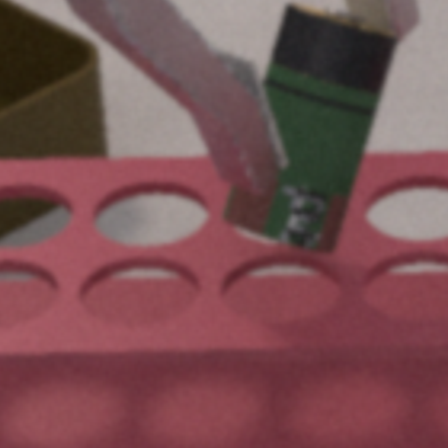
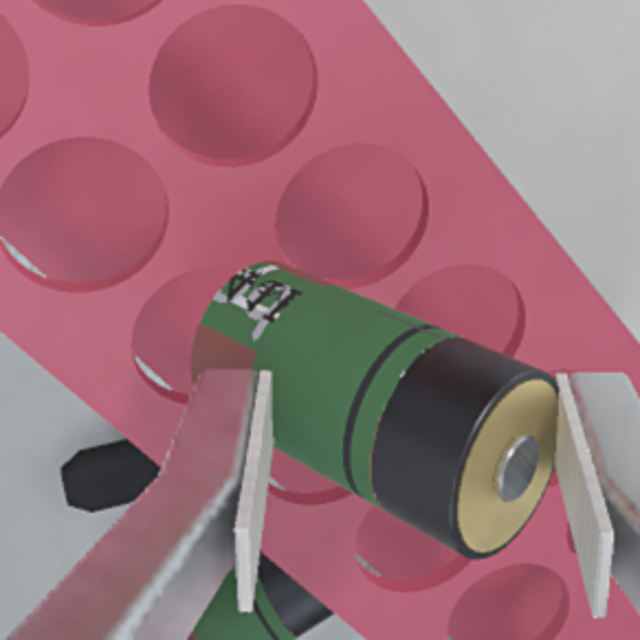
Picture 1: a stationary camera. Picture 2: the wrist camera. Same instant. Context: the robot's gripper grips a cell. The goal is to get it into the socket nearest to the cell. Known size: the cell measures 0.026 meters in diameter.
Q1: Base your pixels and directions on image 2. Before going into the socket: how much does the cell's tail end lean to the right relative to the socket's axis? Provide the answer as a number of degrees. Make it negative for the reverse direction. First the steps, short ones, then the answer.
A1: Tip at (251,338)
50 mm back along its center line: (512,465)
If it were straight, that would be at (327,550)
The difference has a component of 210.9 px to the right
At about 7.96 px/mm, that's 210.9 / 7.96 = 26.5 mm
Its tail end leans asin(26.5 / 50) = 32° that way, so its tip points to the left
Final answer: 32
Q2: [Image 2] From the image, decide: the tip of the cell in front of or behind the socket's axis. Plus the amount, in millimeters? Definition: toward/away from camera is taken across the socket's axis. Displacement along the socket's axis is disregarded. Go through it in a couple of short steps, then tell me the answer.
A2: Image 2: tip at (251,338), socket at (211,337)
Image 1: tip at (278,235), socket at (280,288)
Let g be the gap along the axis, d the offset away from image 2's camera, and s the offset to the right in image 2
s ≈ 6.1 mm
In image 2 it looks 2.0 mm out along the axis: 0.52 g + 0.85 d - 0.03 s = 2.0
In image 1 it looks 11.6 mm out along the axis: 0.82 g - 0.28 d + 0.5 s = 11.6
Solving: g = 9.4 mm, d = -3.2 mm
Final answer: 3.2 mm in front
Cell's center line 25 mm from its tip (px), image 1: (310,127)
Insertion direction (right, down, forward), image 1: [0.03, 0.85, 0.53]
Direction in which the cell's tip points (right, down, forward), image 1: [-0.29, 0.95, 0.08]
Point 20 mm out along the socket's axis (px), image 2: (231,404)
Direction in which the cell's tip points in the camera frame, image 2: [-0.73, -0.20, 0.65]
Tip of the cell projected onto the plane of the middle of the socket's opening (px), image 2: (241,309)
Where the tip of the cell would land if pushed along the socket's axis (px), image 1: (280,270)
